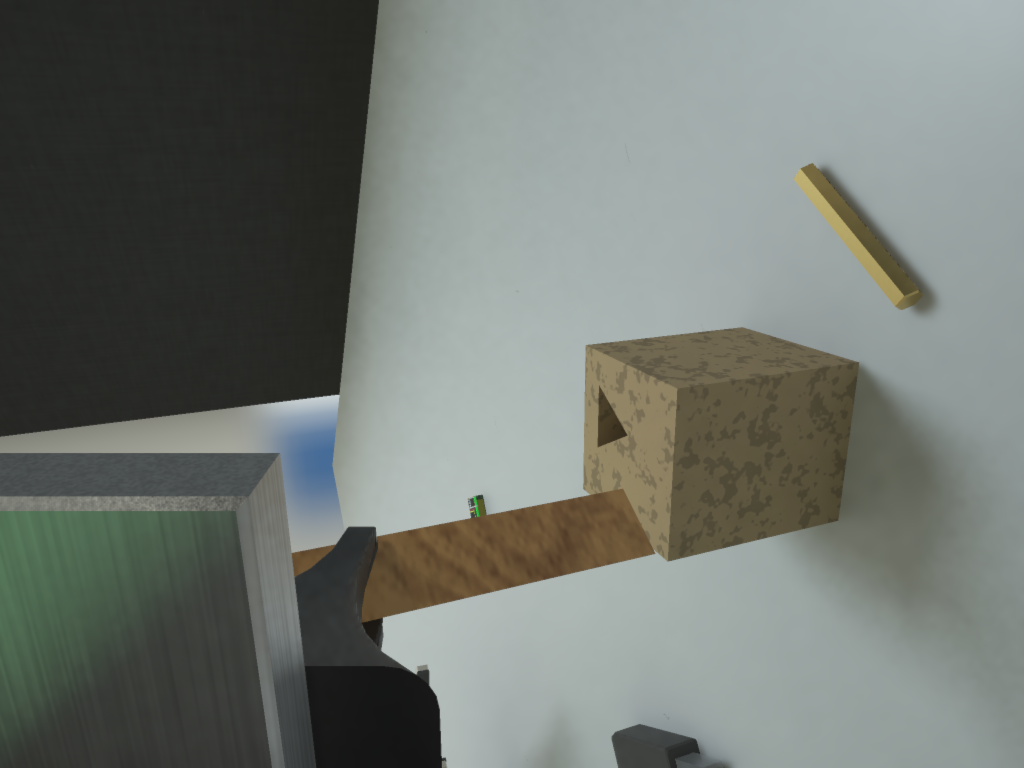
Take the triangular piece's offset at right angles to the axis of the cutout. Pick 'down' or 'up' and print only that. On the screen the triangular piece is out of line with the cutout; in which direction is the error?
down

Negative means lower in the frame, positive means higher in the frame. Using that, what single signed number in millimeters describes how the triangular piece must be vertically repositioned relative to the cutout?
+21 mm

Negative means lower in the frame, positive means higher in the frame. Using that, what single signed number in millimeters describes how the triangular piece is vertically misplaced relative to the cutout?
-21 mm

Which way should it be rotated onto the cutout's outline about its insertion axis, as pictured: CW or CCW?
CCW

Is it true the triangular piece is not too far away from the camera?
Yes

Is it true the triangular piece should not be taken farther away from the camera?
No
